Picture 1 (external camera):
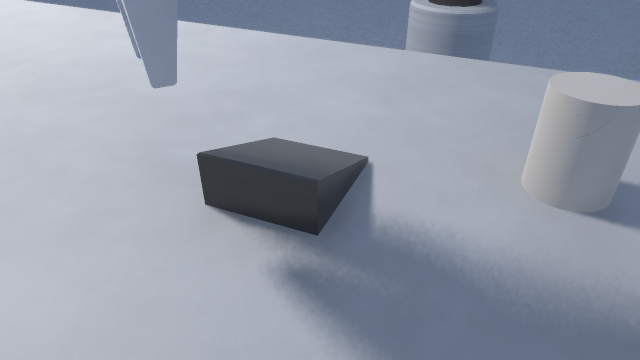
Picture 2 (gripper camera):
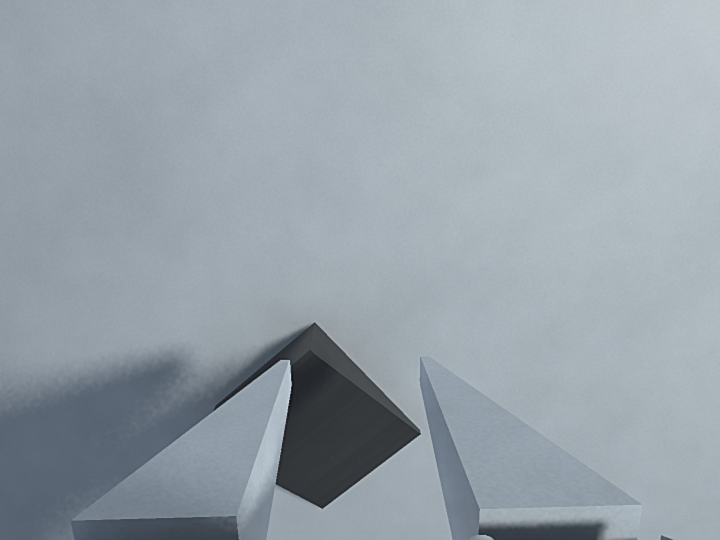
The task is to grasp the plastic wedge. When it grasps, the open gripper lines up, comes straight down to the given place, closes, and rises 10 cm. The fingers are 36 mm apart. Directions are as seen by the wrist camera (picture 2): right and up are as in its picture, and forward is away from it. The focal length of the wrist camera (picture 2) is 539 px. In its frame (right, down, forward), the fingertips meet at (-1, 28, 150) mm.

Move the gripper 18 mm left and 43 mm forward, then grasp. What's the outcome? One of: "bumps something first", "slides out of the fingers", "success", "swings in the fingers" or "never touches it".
slides out of the fingers

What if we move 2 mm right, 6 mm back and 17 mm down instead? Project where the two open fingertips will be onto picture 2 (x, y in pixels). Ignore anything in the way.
(295, 440) and (429, 436)

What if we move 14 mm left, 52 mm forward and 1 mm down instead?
(270, 349) and (366, 347)

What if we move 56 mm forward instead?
(309, 344) and (403, 342)

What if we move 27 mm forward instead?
(301, 356) and (410, 354)

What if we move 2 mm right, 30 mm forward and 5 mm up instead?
(309, 339) and (416, 337)

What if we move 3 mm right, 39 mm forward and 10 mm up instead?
(314, 324) and (417, 321)

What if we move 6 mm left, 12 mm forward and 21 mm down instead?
(277, 435) and (396, 432)
